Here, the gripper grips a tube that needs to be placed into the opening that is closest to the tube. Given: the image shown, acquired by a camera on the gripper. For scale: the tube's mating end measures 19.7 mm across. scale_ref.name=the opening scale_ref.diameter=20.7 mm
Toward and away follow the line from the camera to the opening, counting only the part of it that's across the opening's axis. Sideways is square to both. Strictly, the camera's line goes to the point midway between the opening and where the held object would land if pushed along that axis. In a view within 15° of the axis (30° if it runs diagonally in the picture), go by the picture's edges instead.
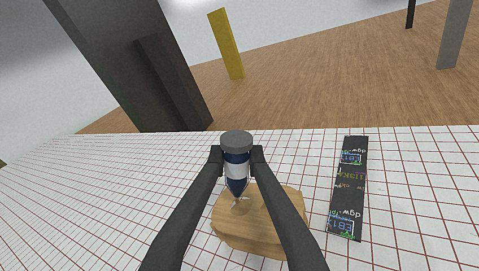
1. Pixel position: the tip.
(237, 196)
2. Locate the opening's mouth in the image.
(240, 205)
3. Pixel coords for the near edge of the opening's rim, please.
(245, 214)
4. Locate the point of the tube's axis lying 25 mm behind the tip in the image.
(236, 175)
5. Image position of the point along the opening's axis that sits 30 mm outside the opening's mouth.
(228, 182)
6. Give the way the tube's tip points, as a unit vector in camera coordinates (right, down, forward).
[0.00, 0.85, 0.53]
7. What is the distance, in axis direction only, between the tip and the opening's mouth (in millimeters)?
7.7
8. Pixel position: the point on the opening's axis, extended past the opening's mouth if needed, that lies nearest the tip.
(238, 200)
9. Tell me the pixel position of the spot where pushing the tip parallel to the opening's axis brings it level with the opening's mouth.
(239, 201)
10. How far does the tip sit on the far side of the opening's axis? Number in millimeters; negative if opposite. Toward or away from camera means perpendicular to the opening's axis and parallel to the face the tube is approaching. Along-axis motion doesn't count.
4.3
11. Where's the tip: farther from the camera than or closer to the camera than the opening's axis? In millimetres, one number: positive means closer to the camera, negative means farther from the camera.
-4.3
